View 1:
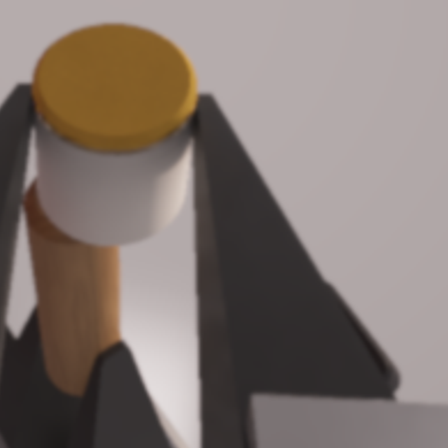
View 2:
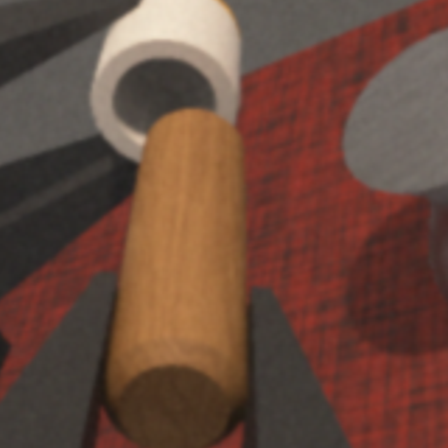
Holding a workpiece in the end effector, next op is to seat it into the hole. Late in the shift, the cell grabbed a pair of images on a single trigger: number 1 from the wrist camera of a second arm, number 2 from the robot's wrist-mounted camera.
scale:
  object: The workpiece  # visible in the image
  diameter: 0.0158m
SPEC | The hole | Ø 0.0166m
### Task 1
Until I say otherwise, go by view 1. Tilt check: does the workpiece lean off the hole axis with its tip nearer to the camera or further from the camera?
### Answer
Nearer
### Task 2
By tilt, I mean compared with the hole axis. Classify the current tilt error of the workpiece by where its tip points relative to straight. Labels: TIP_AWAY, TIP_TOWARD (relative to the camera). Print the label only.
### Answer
TIP_TOWARD
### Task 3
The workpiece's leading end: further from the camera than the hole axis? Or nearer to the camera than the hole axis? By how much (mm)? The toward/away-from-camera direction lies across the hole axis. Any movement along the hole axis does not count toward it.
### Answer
Further, 2 mm
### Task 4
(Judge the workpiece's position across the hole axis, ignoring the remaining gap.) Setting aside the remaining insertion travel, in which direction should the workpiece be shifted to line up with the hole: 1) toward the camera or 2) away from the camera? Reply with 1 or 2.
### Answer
1
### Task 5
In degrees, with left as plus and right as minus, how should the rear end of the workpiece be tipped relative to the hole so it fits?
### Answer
+2.1°
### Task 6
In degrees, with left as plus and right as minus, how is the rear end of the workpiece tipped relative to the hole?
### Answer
-2.1°
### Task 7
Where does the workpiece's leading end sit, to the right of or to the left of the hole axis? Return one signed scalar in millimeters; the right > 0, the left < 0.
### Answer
-7
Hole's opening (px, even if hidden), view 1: (111, 183)
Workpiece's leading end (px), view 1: (70, 194)
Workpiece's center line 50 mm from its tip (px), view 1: (81, 337)
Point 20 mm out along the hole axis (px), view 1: (108, 253)
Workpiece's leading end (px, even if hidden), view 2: (194, 150)
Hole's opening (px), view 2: (164, 104)
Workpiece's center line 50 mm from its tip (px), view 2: (178, 347)
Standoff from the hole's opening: 6 mm
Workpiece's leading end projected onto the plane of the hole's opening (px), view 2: (195, 131)
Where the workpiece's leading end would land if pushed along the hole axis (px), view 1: (70, 172)
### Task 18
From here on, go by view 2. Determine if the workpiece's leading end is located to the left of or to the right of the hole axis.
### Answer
Right
